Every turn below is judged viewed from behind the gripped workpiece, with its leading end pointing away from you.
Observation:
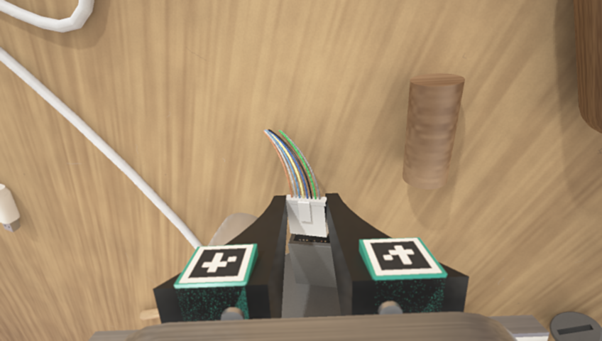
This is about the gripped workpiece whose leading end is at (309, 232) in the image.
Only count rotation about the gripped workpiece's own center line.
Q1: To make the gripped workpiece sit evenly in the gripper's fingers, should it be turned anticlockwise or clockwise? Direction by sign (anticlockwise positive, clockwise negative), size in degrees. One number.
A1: 18
